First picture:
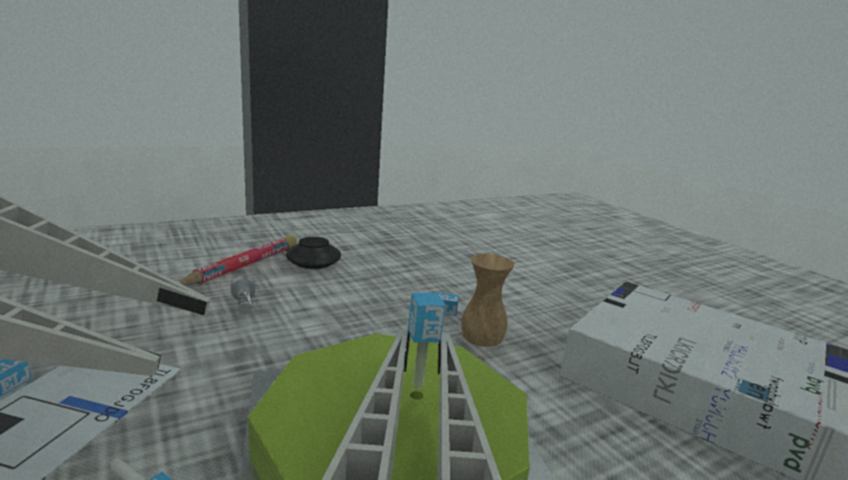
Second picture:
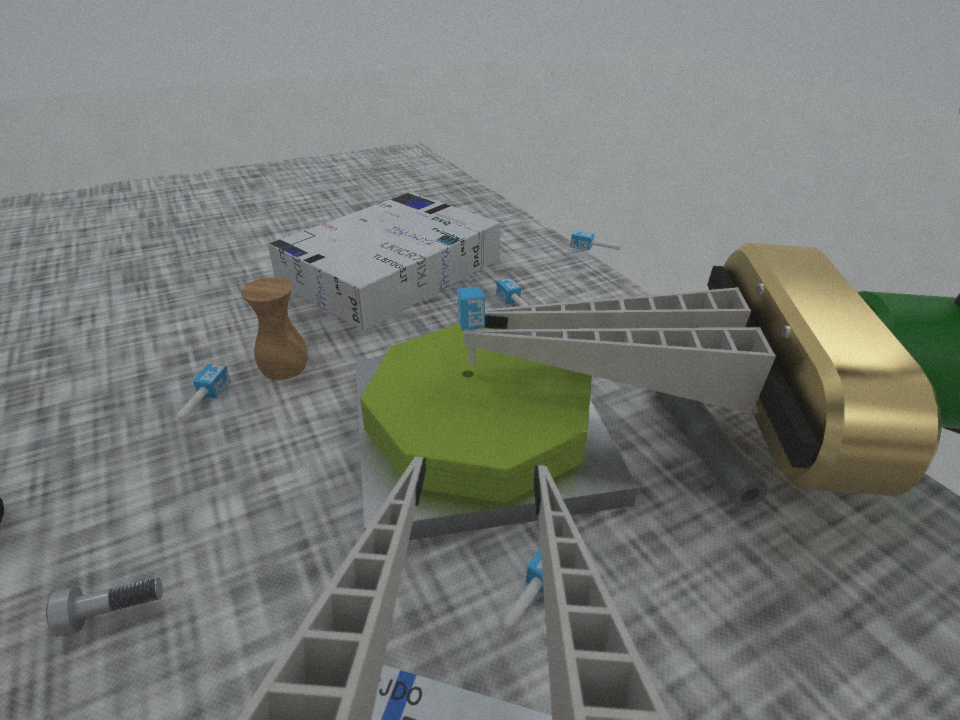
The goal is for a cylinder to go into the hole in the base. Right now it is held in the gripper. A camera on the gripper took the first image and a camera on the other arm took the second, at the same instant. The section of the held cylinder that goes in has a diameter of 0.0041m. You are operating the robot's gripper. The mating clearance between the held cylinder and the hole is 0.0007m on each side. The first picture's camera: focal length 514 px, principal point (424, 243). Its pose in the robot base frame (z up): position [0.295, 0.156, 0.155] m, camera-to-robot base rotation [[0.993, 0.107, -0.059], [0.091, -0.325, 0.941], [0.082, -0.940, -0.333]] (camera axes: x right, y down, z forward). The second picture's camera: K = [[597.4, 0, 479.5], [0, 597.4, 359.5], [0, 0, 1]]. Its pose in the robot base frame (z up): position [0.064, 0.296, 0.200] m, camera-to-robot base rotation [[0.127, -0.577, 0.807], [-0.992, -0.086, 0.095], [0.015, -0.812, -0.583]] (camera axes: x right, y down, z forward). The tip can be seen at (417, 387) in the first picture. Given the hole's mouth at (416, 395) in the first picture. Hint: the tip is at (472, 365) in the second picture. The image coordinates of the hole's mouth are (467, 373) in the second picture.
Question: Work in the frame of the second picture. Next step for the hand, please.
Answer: Shift the cylinder 2.0 mm left. Then push it straight in.
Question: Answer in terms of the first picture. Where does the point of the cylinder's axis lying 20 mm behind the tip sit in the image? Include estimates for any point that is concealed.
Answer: (423, 342)
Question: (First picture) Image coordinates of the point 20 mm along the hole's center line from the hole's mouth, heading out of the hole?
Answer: (420, 351)
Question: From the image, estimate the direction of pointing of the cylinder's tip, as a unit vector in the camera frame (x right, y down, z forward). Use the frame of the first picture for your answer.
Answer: [-0.11, 0.95, 0.30]
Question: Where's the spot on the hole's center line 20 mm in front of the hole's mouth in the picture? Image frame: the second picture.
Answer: (468, 338)
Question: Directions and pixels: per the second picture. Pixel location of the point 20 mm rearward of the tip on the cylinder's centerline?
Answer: (471, 328)
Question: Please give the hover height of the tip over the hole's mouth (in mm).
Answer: 5.0
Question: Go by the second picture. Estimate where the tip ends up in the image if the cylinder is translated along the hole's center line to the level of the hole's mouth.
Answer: (472, 374)
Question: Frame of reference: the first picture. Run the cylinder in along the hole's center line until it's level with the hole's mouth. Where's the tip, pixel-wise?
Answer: (416, 398)
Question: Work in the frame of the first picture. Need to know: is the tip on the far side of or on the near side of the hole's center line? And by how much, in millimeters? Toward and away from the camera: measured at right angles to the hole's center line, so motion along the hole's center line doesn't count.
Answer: 2.0 mm to the near side
